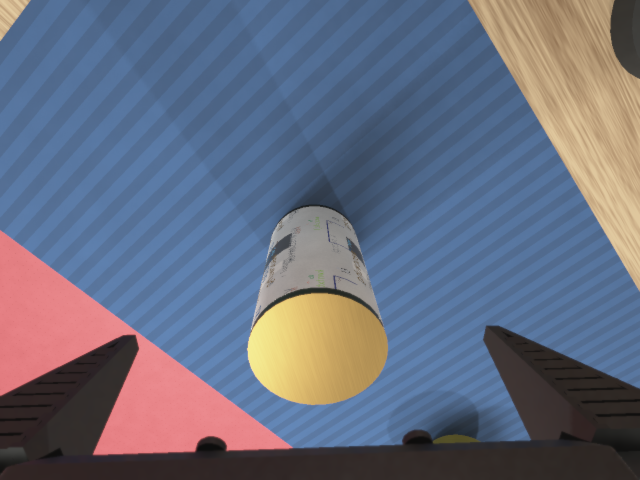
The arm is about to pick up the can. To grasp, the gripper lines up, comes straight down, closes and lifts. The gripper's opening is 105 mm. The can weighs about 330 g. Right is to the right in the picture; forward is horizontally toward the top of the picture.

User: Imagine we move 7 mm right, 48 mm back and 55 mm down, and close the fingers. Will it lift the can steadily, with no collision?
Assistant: Yes

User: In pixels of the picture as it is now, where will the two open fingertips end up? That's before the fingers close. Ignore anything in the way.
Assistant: (219, 347) and (433, 341)

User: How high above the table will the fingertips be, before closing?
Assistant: 115 mm
